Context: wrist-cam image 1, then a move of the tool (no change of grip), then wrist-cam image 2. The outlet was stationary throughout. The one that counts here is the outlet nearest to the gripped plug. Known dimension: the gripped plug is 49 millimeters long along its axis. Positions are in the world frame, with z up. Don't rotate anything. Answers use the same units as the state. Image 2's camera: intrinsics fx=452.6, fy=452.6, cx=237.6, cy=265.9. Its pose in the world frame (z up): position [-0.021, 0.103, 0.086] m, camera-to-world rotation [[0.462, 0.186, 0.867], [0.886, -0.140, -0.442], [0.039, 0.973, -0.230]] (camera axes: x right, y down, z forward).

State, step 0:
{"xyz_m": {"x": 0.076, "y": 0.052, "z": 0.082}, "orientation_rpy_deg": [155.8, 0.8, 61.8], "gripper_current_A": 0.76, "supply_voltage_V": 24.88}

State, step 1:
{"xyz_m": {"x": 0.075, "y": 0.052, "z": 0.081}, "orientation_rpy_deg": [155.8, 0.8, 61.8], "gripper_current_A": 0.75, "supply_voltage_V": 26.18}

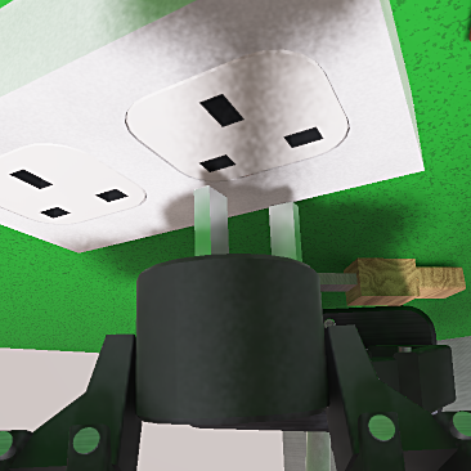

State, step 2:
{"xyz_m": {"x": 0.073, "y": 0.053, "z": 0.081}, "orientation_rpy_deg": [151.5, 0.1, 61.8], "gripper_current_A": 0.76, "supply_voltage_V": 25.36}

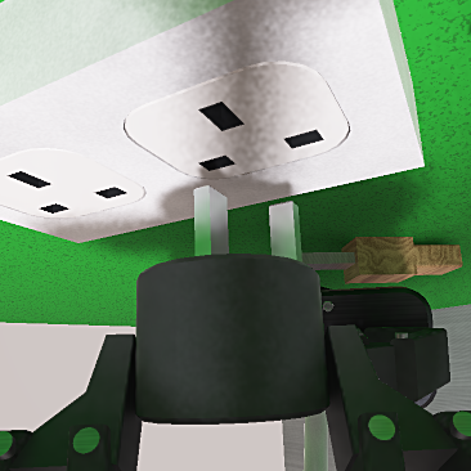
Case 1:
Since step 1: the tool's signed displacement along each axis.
{"x": -0.002, "y": 0.001, "z": 0.000}
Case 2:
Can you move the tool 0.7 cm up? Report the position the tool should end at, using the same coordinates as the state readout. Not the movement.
{"x": 0.073, "y": 0.053, "z": 0.088}
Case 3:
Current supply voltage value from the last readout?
25.36 V
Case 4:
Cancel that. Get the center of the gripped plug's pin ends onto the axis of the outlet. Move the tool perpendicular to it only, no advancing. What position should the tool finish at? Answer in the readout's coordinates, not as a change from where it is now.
{"x": 0.060, "y": 0.064, "z": 0.081}
